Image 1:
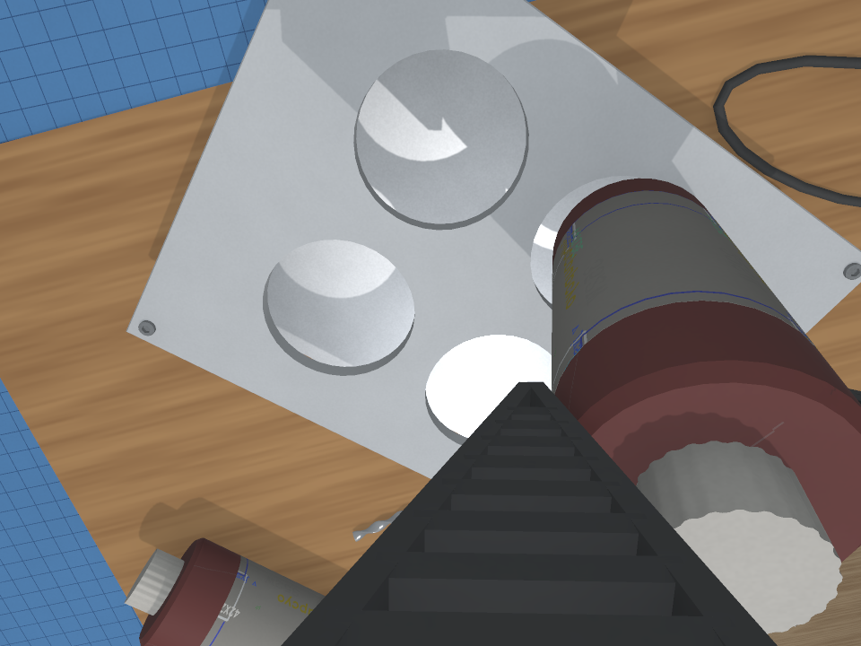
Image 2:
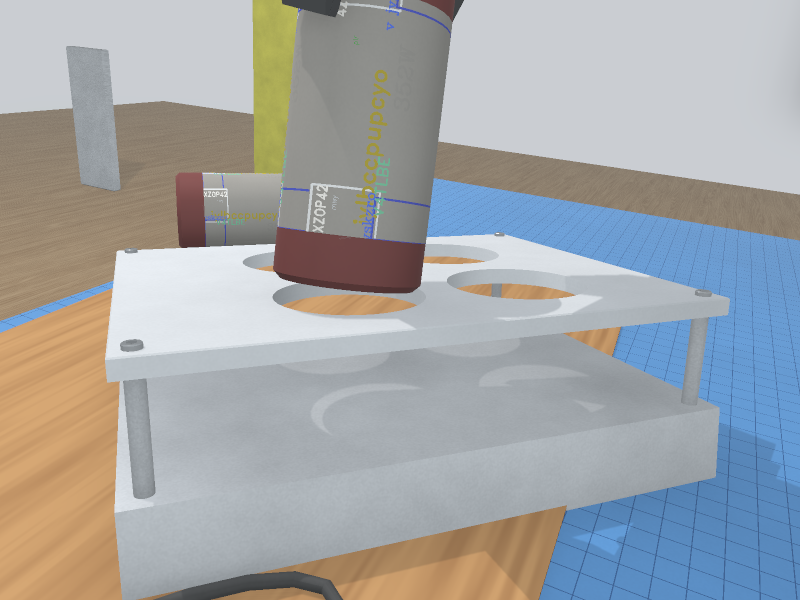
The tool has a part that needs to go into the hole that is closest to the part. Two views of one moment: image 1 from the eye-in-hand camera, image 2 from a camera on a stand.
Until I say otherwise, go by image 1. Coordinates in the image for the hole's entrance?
x=611, y=256
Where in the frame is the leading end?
x=631, y=254
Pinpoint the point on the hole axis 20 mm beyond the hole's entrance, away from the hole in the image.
x=631, y=284
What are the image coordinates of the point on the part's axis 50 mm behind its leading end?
x=660, y=341
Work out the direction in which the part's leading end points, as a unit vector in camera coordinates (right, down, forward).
[0.18, -0.46, 0.87]
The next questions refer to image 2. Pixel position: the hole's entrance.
x=349, y=294
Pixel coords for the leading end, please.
x=346, y=283
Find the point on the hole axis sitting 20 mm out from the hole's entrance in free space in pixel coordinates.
x=349, y=229
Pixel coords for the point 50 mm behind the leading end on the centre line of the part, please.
x=365, y=111
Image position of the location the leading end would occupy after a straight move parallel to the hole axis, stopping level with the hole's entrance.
x=346, y=298
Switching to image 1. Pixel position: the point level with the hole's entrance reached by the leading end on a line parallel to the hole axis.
x=627, y=248
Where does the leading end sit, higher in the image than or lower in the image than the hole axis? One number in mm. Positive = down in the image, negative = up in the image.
-2.4
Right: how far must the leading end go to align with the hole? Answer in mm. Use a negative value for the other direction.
-4.2
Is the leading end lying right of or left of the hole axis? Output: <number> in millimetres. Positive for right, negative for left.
4.2
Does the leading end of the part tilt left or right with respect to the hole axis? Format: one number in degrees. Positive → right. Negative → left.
10
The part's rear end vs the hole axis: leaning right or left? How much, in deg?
left, 10°
